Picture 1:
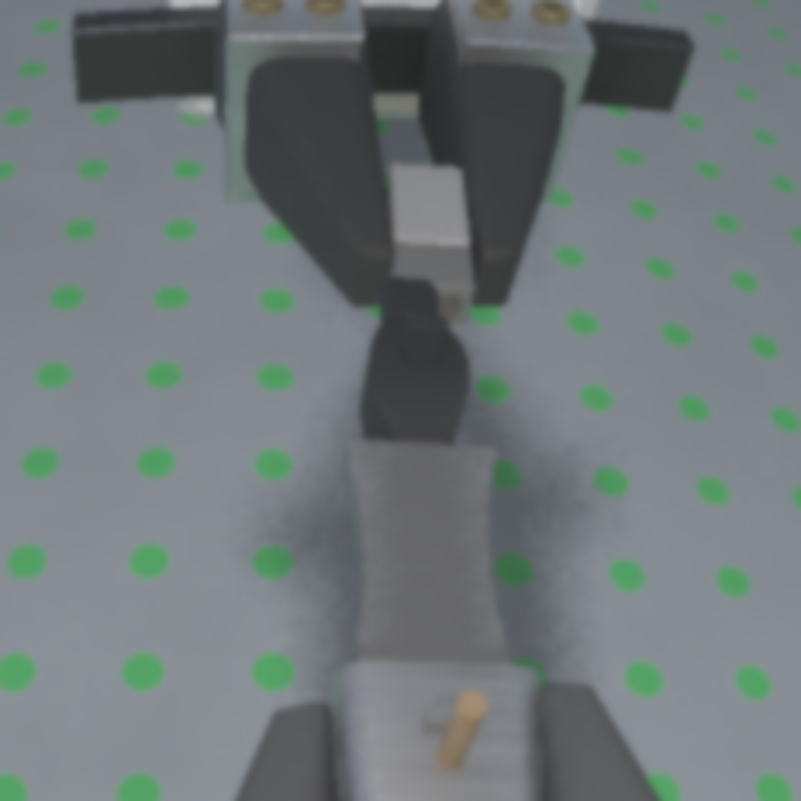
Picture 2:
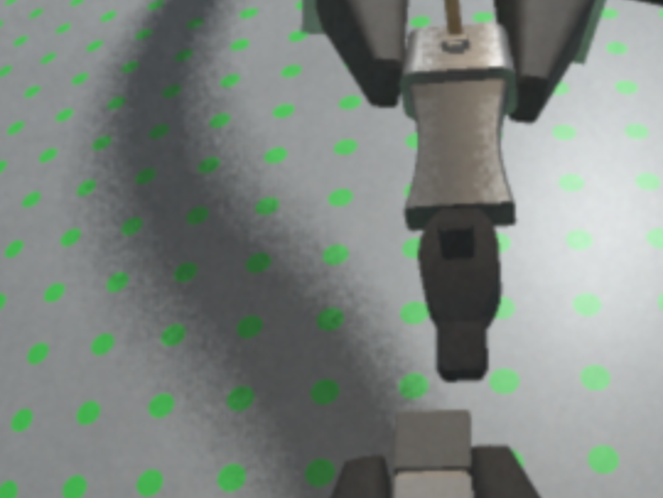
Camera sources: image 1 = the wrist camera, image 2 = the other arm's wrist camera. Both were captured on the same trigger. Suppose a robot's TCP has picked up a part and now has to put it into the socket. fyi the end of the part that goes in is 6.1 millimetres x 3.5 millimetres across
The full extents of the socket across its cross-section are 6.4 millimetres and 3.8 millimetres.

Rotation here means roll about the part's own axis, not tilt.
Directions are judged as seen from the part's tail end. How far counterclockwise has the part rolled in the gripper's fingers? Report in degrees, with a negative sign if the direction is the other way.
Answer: -13

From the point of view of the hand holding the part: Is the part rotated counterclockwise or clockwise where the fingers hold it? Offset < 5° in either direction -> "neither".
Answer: Clockwise

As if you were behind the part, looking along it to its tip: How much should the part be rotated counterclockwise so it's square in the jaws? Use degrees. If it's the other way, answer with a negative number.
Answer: 13
